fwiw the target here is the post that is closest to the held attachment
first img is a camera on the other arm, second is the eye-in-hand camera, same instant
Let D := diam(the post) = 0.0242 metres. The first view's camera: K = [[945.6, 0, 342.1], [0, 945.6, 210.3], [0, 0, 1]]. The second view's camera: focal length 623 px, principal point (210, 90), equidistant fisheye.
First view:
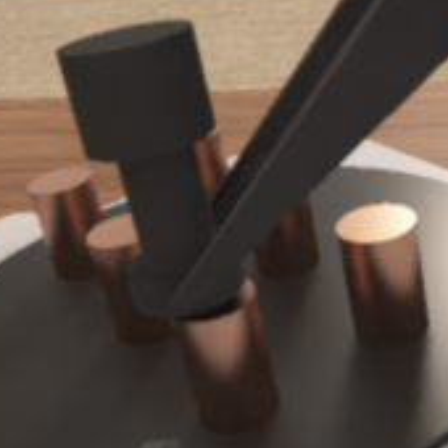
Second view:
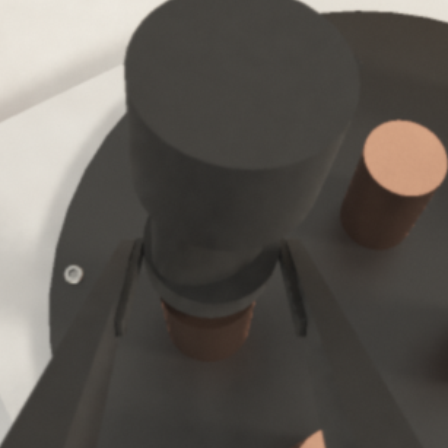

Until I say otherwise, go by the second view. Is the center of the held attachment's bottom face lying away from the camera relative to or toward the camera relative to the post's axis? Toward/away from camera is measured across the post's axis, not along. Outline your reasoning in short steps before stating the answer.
The second view: bottom at (208, 257), post at (207, 281)
The first view: bottom at (190, 290), post at (211, 298)
Let g be the gap along the axis, d the offset away from the second view's camera, and s the offset to the right in the second view
s ≈ 0.3 mm
In the second view it looks 5.9 mm out along the axis: 0.33 g + 0.94 d = 5.9
In the first view it looks 3.4 mm out along the axis: 0.88 g + 0.09 d + 0.47 s = 3.4
Solving: g = 3.2 mm, d = 5.2 mm
Final answer: away
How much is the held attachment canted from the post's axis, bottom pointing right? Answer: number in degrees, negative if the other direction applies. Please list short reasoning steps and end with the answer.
Bottom at (208, 257)
50 mm back along its center line: (229, 145)
If it were straight, that would be at (208, 148)
The difference has a component of 21.5 px right
At about 5.88 px/mm, that's 21.5 / 5.88 = 3.7 mm
Its tail end leans asin(3.7 / 50) = 4° that way, so its bottom points left
Final answer: -4
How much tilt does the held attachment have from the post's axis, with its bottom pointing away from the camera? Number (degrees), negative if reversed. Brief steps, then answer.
Bottom at (208, 257)
50 mm back along its center line: (229, 145)
If it were straight, that would be at (208, 148)
The difference has a component of 3.3 px away from the camera
At about 5.0 px/mm, that's 3.3 / 5.0 = 0.7 mm
Its tail end leans asin(0.7 / 50) = 1° that way, so its bottom points toward the camera
Final answer: -1
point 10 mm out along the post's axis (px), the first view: (203, 266)
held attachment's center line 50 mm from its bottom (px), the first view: (145, 117)
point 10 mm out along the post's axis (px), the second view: (207, 266)
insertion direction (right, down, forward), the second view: [0.00, 0.60, 0.80]
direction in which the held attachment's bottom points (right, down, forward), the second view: [-0.07, 0.61, 0.79]
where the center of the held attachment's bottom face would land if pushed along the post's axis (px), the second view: (208, 261)
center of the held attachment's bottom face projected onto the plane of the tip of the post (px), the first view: (193, 300)
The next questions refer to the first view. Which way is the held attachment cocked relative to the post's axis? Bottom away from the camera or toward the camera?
toward
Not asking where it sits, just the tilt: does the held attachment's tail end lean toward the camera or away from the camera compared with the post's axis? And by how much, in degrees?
away, 4°
